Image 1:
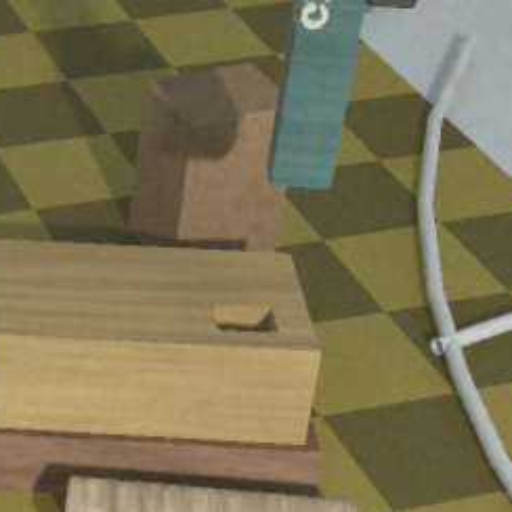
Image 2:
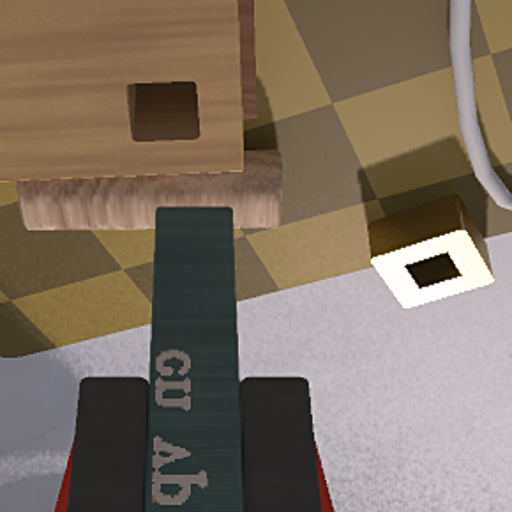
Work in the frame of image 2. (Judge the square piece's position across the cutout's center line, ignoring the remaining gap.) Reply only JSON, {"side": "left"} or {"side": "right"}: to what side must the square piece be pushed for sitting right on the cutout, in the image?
{"side": "left"}
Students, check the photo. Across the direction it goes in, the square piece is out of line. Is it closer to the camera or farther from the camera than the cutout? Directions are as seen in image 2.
Farther
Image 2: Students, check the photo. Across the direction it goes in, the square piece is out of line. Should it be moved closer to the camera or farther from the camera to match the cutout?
Closer
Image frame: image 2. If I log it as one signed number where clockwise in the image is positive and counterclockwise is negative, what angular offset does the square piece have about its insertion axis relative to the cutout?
4°
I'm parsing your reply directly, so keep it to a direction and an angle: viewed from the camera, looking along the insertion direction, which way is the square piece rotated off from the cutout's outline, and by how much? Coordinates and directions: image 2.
clockwise 4°
